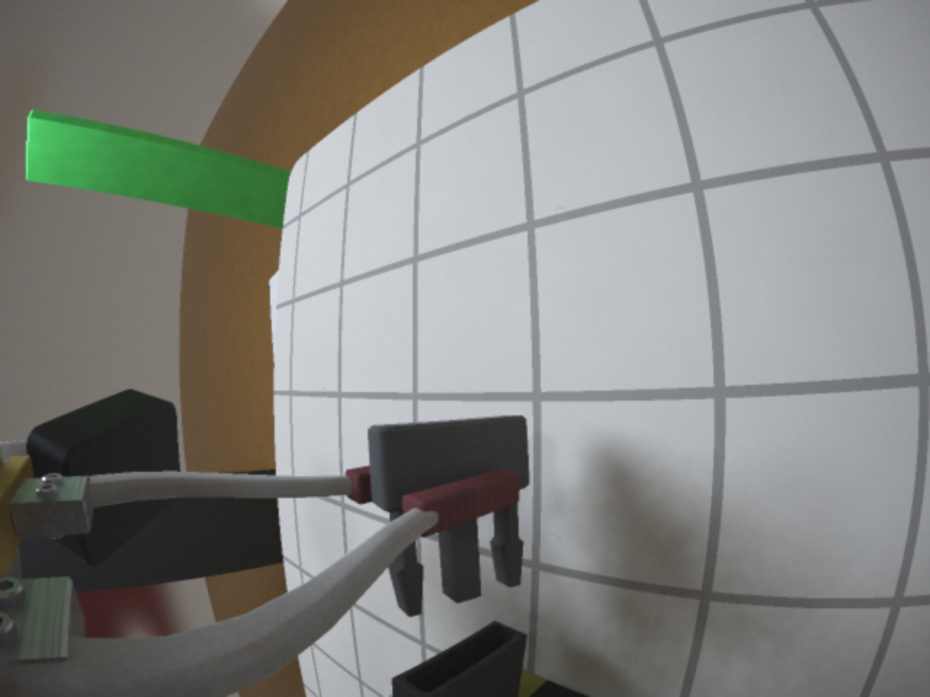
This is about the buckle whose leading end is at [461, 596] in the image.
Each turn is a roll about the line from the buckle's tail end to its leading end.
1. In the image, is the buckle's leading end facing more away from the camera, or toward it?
away
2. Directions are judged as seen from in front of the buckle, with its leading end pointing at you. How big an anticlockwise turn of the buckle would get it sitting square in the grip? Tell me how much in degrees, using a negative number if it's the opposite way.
-14.4
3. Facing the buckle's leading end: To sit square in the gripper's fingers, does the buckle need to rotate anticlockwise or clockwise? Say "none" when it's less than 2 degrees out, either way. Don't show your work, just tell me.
clockwise
